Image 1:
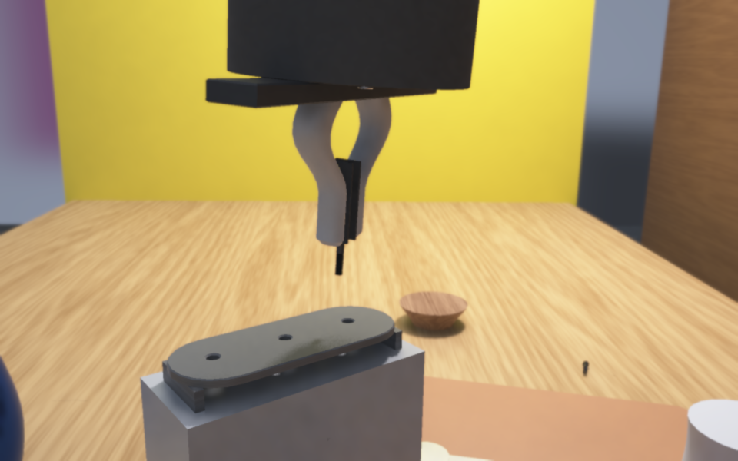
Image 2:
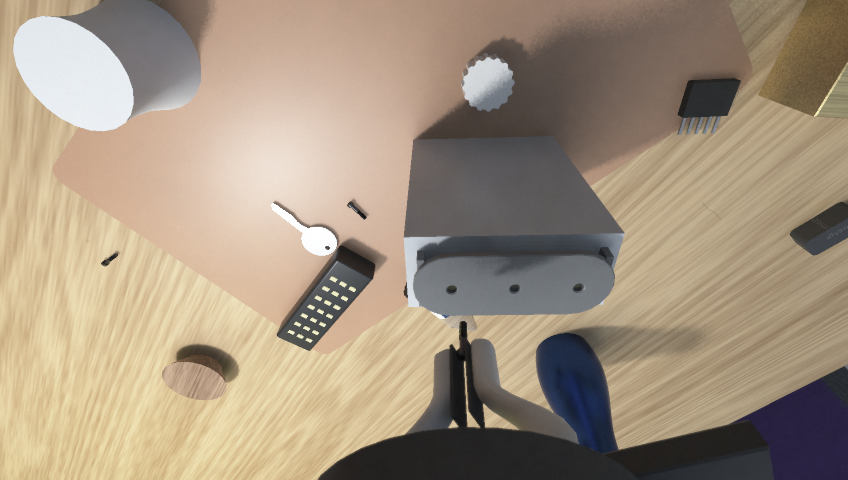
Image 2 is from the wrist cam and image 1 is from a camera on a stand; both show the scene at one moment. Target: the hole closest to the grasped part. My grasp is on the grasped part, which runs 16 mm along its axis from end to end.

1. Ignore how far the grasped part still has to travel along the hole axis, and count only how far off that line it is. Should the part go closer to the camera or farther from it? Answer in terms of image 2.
Closer
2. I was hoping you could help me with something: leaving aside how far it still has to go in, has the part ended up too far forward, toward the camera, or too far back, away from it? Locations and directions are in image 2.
back
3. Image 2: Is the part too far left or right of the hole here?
right
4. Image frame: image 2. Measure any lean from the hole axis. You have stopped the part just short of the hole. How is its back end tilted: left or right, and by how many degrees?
Left, 3.5°
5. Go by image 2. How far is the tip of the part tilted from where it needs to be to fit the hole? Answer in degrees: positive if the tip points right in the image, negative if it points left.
+3.5°
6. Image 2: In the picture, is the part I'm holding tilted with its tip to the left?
No
